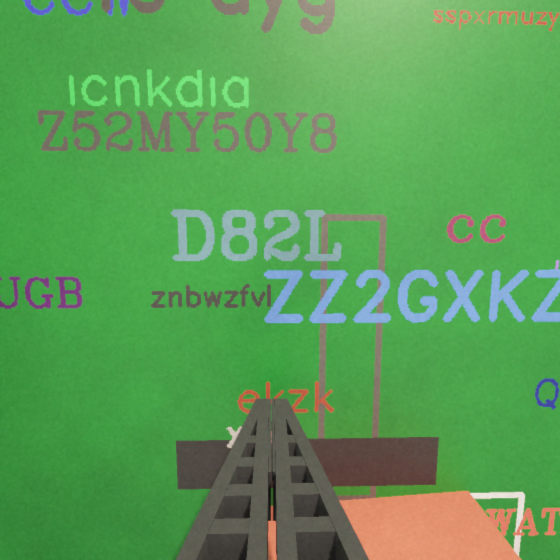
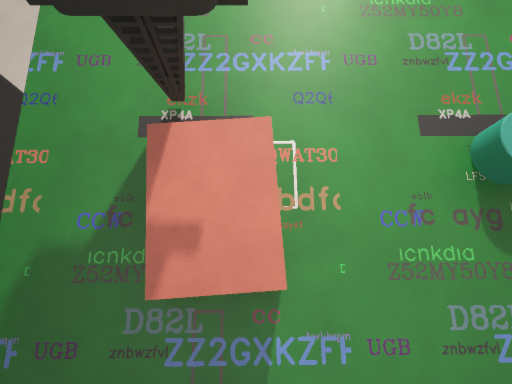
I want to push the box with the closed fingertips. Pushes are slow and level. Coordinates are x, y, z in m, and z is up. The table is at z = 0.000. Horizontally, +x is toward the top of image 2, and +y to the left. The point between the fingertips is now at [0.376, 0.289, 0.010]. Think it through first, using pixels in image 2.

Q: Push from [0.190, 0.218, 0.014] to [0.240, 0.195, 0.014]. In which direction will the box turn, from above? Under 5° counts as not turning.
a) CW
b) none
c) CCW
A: Center of mass: [216, 208]
Path: [262, 326] to [292, 254]
Looking along the push, its line passes 0.066 m right of the center of mass.
Pushing on the right turns it counterclockwise.
Answer: c
